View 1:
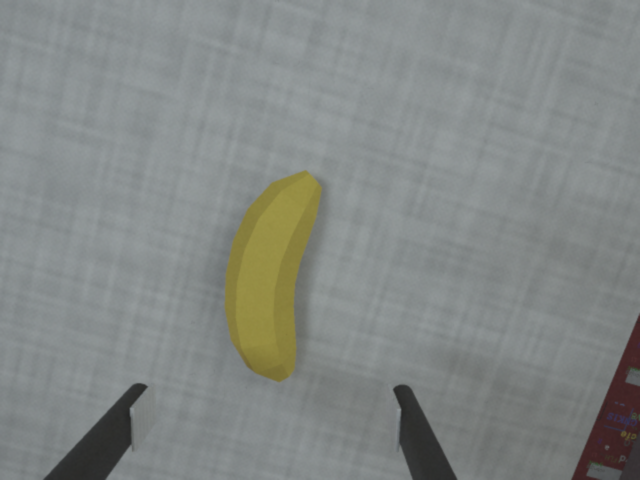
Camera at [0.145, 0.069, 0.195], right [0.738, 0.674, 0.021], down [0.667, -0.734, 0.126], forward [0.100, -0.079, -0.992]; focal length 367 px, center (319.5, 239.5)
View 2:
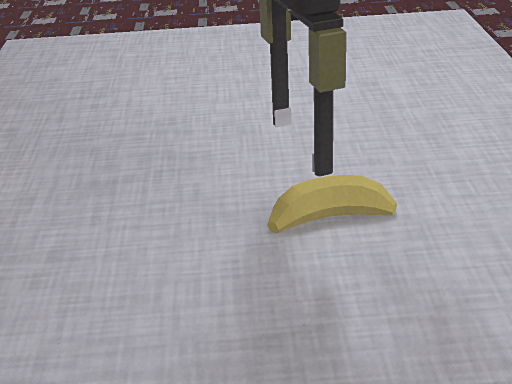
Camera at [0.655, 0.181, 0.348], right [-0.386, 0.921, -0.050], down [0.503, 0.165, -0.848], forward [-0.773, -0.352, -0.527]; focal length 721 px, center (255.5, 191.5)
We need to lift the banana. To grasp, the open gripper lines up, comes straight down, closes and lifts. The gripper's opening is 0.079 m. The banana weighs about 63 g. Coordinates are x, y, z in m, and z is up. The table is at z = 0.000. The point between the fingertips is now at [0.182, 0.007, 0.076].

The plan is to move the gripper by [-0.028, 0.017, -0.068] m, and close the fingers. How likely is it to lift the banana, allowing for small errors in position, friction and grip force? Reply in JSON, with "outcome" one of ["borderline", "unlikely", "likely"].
{"outcome": "likely"}

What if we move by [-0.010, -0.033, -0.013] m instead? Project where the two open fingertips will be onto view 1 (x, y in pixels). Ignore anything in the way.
[93, 426] and [301, 427]

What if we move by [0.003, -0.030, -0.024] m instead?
[140, 425] and [330, 426]
